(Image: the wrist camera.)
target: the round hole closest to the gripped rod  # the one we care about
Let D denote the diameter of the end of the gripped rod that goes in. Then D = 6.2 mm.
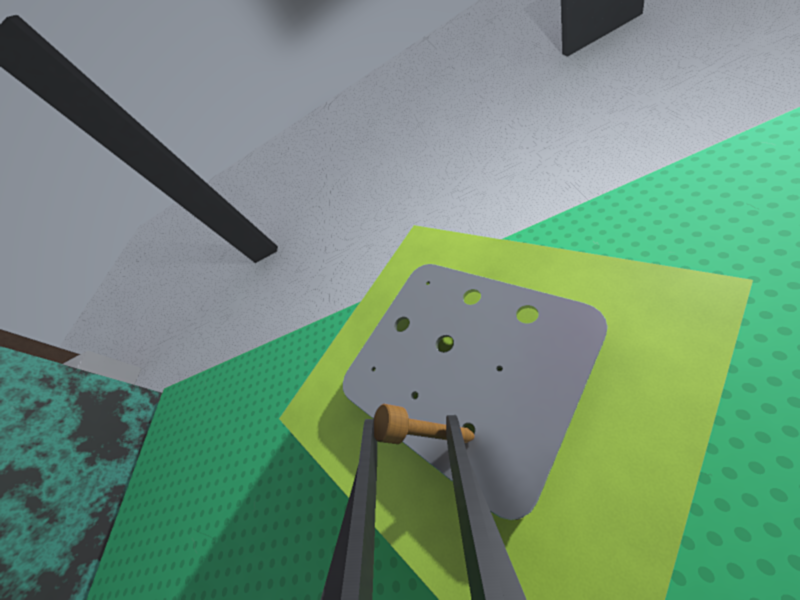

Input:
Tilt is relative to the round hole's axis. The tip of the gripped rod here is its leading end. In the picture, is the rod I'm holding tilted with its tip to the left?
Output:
No

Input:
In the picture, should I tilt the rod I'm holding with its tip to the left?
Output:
Yes

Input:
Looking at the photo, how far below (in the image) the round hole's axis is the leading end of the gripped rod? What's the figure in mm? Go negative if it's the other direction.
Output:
3

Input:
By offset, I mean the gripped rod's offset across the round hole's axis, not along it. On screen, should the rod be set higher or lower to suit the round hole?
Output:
higher
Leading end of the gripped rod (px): (471, 436)
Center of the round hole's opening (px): (468, 429)
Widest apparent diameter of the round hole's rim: 15 px
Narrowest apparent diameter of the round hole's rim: 14 px
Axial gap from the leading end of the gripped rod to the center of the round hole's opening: 1 mm
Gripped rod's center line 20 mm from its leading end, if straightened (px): (459, 427)
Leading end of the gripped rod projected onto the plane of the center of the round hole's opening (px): (472, 437)
